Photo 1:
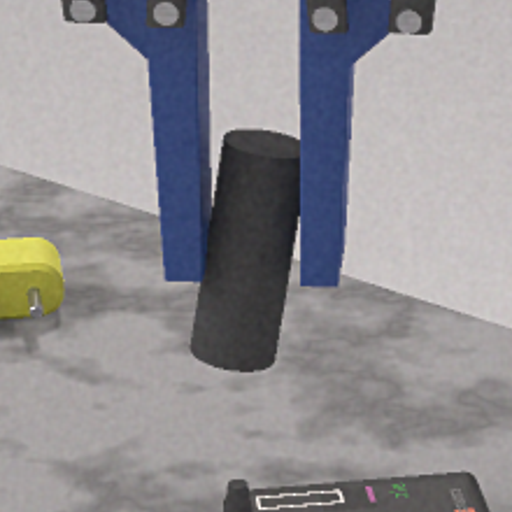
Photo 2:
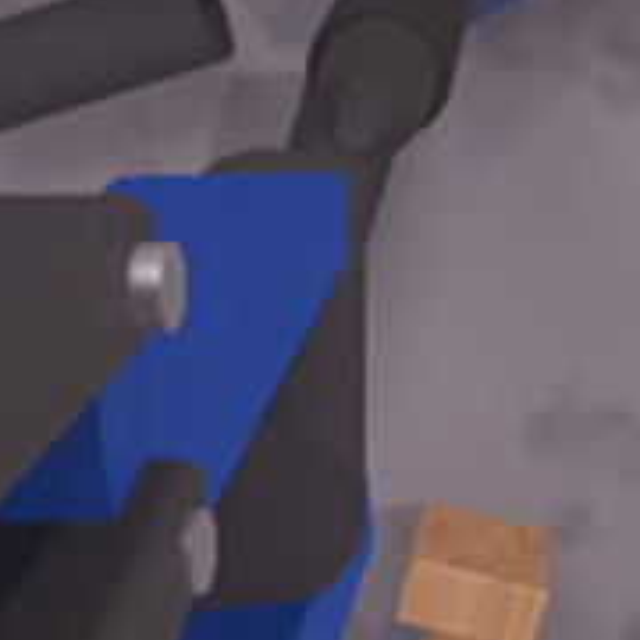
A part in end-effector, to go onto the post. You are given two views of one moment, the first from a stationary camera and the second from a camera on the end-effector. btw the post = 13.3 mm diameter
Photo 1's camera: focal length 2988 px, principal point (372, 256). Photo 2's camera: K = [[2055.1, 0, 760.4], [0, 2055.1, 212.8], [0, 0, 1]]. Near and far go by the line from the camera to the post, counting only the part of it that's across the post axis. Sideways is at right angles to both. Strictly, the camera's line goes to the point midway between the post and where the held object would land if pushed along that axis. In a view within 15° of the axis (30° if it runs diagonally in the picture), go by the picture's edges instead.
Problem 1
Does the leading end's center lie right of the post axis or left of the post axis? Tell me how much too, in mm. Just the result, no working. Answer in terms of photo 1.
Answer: 0.2 mm left

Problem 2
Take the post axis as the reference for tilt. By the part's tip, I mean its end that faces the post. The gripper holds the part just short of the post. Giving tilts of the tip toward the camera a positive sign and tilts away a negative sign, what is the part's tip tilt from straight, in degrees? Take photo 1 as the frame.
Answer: +3.7°

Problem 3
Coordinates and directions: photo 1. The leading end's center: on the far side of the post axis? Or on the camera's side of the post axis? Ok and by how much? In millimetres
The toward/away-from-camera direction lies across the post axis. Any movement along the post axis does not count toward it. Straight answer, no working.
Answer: 4.3 mm to the camera's side

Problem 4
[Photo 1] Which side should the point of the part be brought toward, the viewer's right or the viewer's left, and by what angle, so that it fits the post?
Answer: The viewer's right, 10.4°

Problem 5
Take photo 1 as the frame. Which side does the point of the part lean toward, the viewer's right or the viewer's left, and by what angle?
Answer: The viewer's left, 10.4°
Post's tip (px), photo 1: (237, 483)
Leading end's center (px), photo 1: (232, 355)
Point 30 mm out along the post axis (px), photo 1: (233, 347)
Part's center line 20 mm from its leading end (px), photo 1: (248, 259)
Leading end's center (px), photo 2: (271, 230)
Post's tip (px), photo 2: (356, 132)
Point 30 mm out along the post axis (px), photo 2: (320, 224)
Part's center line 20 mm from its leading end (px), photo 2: (261, 347)
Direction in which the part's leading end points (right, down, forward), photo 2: [-0.17, -0.46, 0.87]
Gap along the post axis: 30.4 mm
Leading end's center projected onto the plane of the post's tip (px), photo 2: (314, 137)
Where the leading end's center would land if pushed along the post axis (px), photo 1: (236, 494)

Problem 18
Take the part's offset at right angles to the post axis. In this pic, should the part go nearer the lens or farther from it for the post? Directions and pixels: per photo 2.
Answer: Nearer
